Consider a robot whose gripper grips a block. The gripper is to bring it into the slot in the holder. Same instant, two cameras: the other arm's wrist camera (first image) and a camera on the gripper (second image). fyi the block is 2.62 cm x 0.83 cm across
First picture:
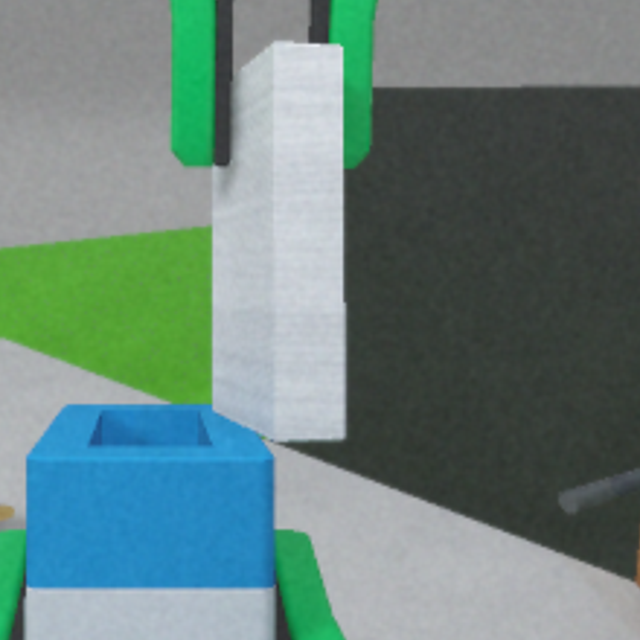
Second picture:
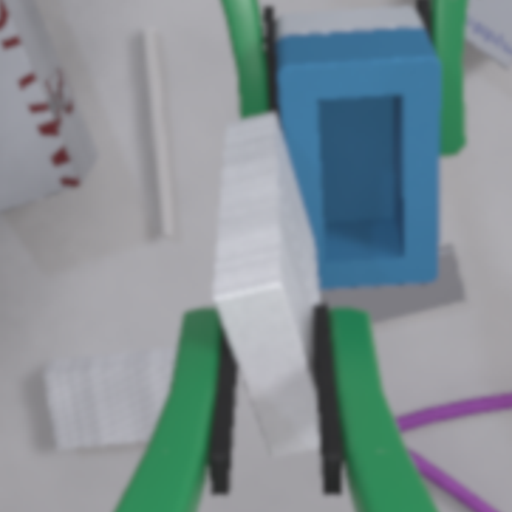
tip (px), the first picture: [271, 425]
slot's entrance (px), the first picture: [150, 425]
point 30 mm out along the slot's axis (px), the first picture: [150, 188]
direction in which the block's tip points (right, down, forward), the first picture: [0.00, 1.00, -0.02]
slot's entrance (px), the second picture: [362, 181]
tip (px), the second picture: [271, 184]
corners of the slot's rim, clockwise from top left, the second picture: [317, 99], [402, 94], [404, 257], [325, 262]
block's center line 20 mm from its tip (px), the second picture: [273, 255]
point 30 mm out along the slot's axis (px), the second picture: [385, 295]
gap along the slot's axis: 0.2 mm
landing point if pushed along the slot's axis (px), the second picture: [271, 183]
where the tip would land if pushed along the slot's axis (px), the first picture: [271, 426]
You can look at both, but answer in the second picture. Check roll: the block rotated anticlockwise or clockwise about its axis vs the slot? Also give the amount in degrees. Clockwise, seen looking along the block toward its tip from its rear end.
anticlockwise, 11 deg
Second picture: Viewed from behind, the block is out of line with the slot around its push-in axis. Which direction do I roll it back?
Clockwise
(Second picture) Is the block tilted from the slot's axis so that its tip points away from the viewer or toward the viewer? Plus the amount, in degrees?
0 deg
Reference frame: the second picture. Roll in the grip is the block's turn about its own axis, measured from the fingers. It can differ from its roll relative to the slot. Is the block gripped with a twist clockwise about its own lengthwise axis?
no
